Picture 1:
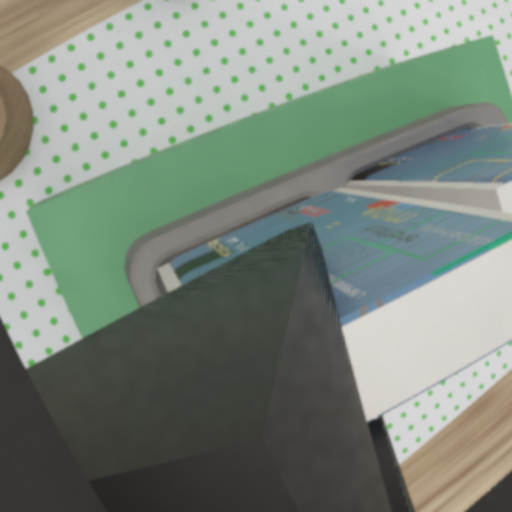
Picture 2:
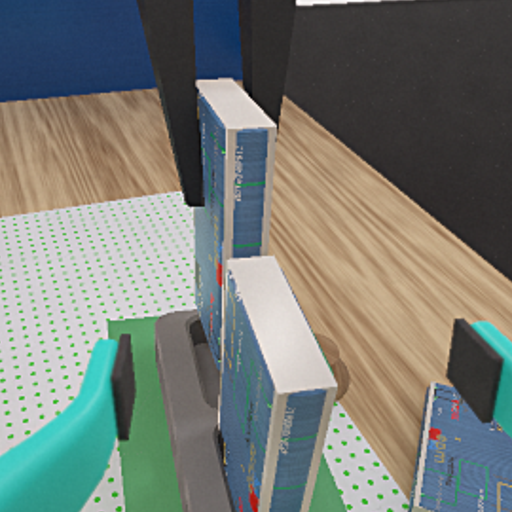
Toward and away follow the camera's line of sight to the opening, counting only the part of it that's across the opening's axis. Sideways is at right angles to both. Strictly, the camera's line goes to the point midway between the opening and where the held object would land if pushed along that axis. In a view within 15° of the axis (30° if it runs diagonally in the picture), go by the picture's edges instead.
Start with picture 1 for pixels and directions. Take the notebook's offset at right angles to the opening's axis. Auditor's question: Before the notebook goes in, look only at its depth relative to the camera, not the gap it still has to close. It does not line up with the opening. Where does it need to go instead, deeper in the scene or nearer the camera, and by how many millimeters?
Deeper in the scene, 1 mm

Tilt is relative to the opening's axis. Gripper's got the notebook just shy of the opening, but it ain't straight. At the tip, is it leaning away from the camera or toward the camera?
Away

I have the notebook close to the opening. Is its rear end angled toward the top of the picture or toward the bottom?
Bottom

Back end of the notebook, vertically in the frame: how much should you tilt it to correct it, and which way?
3.3°, up

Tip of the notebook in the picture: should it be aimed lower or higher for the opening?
lower

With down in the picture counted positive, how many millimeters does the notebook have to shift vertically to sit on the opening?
2 mm
